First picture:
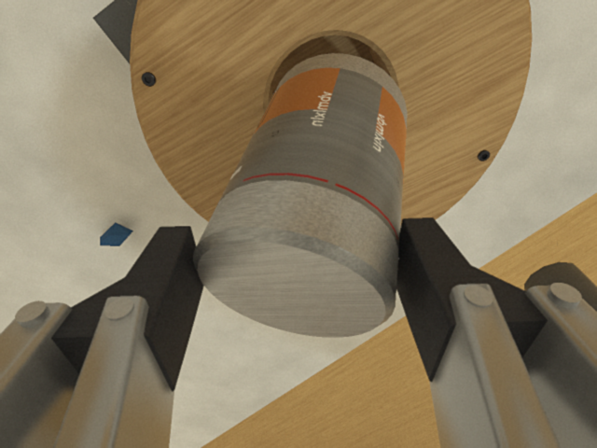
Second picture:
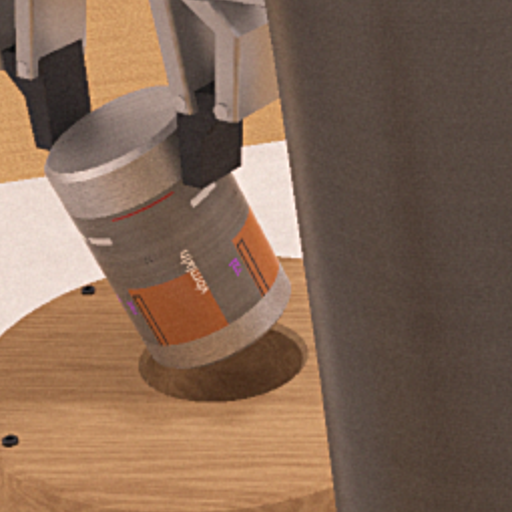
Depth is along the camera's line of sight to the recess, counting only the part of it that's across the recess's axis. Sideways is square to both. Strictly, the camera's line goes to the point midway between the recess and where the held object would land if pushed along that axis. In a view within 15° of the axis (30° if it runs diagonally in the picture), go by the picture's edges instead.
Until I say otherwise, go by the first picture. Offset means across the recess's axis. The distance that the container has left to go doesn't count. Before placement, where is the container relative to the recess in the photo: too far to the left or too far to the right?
It's too far to the right.
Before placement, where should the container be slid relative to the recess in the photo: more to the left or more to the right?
It should be slid more to the left.
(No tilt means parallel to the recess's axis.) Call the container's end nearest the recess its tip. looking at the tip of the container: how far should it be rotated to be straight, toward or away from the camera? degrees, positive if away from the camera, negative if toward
+9°
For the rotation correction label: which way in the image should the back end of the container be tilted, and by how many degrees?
Right, 19°
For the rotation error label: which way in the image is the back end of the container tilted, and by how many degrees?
Left, 19°
